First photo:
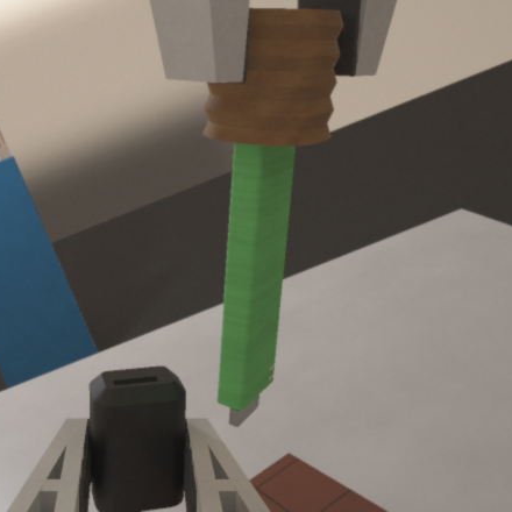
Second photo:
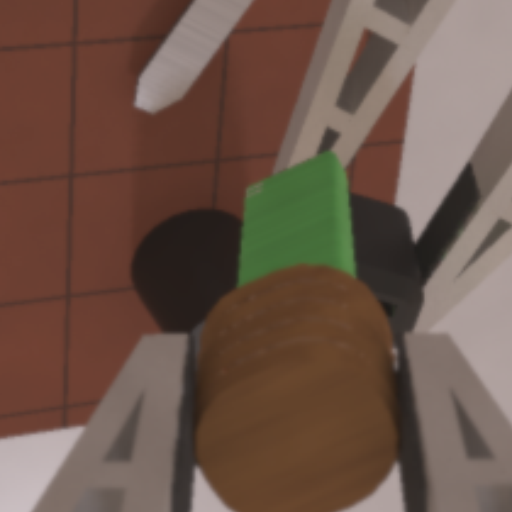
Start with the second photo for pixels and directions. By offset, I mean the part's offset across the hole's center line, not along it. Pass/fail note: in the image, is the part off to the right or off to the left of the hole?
Off to the left

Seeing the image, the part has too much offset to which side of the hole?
The left

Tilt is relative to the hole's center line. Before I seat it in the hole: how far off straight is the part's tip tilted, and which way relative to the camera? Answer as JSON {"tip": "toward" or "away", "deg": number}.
{"tip": "away", "deg": 2}

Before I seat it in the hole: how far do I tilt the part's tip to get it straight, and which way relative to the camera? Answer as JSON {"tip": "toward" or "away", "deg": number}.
{"tip": "toward", "deg": 2}

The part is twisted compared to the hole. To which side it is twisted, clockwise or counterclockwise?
Counterclockwise

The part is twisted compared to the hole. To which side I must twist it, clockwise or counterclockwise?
Clockwise

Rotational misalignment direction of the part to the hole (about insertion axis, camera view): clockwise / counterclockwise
counterclockwise

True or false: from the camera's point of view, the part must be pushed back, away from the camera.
True

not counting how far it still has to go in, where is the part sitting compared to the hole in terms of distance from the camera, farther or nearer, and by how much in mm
nearer, 21.5 mm

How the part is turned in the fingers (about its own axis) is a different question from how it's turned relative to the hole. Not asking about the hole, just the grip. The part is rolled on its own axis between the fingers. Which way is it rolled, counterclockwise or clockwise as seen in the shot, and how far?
Counterclockwise, 25°

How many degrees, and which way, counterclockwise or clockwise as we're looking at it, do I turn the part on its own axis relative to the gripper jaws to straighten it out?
25 degrees clockwise

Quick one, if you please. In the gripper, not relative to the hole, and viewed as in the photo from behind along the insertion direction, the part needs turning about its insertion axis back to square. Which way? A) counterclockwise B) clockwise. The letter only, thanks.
B
